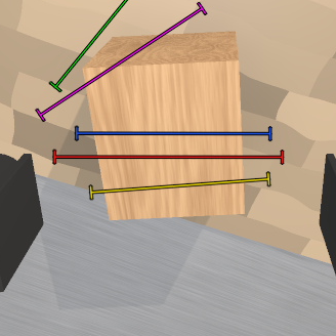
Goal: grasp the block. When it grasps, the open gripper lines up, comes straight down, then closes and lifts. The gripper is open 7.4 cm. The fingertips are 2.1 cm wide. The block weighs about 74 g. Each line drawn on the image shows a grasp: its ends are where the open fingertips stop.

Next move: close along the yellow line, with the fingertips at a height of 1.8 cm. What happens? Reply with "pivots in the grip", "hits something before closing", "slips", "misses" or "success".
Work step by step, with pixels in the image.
Open fingertips: (91, 192) and (268, 179)
Way in: clear.
The fingers overlap it by 2.6 cm from their tips.
Width at the pads: 4.9 cm
Once gripped, the pads press on it head-on.
Weight: about 74 g
Center of mass: (175, 120), 2.7 cm horizontally from the middle of where it's gripped
The pads can hold that.
Answer: success
